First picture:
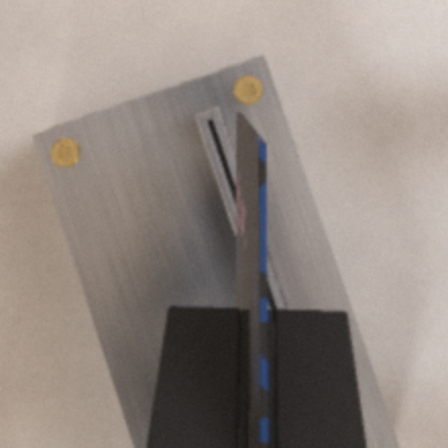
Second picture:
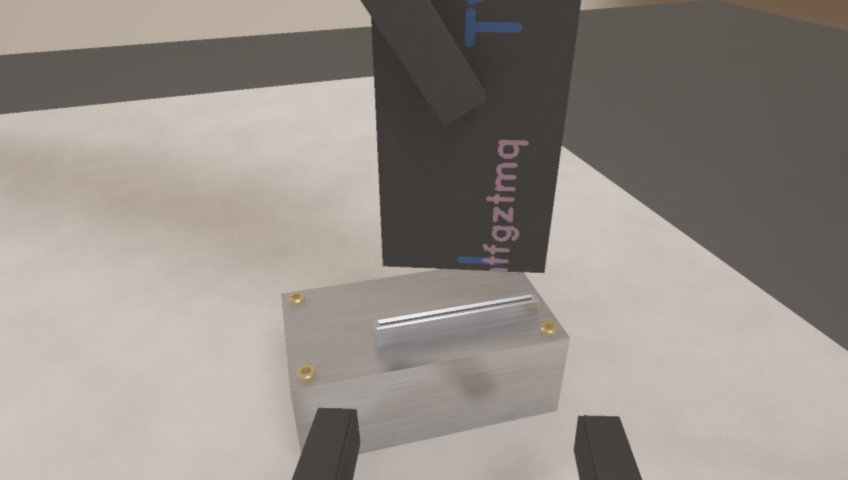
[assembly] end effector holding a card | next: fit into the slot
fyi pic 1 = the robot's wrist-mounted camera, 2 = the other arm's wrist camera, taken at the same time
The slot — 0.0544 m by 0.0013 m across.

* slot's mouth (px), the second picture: [458, 309]
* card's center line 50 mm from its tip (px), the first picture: [249, 319]
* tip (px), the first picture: [238, 259]
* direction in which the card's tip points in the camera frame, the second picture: [0.00, 0.85, 0.53]
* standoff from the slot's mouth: 14.2 mm
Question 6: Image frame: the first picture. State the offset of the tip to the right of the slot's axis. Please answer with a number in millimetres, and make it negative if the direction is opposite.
-3.7
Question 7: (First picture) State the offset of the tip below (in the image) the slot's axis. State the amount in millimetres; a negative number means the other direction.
-1.0
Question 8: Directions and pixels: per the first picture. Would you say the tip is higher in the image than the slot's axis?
yes
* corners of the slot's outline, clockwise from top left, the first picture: [208, 126], [214, 123], [302, 381], [296, 384]
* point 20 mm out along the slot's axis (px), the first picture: [260, 270]
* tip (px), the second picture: [462, 269]
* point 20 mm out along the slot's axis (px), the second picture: [460, 261]
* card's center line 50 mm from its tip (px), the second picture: [468, 127]
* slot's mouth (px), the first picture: [254, 252]
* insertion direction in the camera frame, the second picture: [0.00, 0.85, 0.53]
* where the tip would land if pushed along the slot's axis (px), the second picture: [461, 302]
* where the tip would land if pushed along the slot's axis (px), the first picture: [236, 247]
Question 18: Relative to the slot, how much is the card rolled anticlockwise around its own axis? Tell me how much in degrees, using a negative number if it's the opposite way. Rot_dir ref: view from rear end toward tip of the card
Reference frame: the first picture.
-19
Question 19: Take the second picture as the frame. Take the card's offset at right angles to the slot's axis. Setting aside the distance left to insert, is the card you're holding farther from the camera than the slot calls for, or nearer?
Farther
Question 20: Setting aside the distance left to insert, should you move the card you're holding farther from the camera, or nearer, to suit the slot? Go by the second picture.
Nearer
